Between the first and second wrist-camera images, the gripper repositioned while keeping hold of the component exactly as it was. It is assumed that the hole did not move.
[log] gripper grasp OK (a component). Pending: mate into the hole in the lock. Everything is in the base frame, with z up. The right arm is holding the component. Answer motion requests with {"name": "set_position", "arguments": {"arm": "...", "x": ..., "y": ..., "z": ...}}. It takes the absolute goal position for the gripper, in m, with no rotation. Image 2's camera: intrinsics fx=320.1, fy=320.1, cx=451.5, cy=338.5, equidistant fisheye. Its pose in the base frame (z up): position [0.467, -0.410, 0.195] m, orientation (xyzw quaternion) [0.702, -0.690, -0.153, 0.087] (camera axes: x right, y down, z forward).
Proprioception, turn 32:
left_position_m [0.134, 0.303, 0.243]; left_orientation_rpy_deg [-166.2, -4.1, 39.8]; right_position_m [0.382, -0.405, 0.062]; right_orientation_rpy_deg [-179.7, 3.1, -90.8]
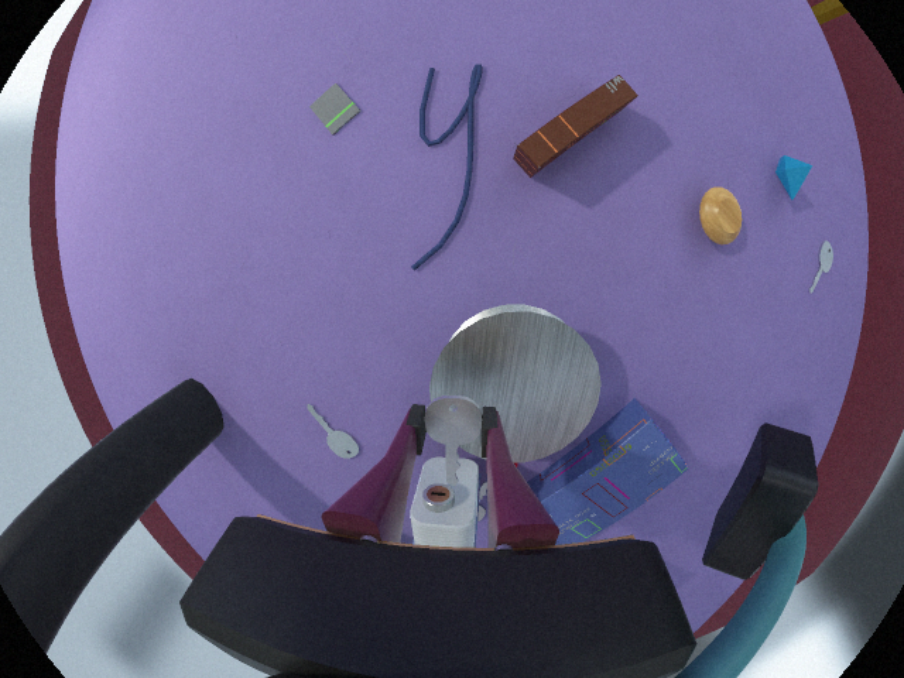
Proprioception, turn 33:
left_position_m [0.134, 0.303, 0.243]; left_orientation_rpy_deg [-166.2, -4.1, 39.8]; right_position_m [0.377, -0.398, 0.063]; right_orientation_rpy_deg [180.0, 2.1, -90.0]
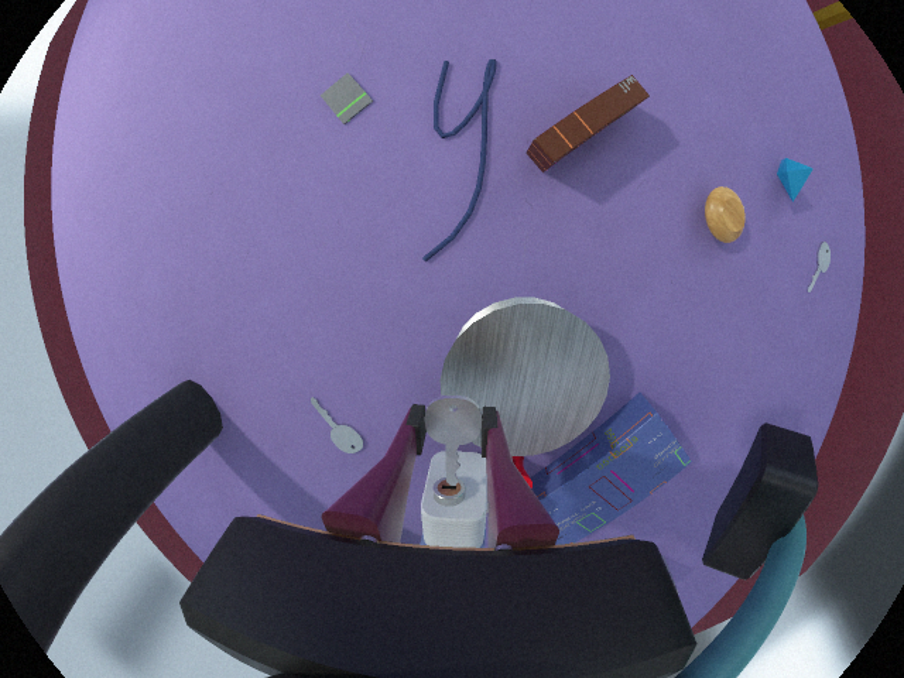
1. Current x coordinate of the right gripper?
0.377 m

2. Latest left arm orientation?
[-166.2, -4.1, 39.8]

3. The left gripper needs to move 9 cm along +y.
{"name": "set_position", "arguments": {"arm": "left", "x": 0.134, "y": 0.393, "z": 0.243}}

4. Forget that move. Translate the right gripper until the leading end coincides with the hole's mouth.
{"name": "set_position", "arguments": {"arm": "right", "x": 0.371, "y": -0.395, "z": 0.060}}
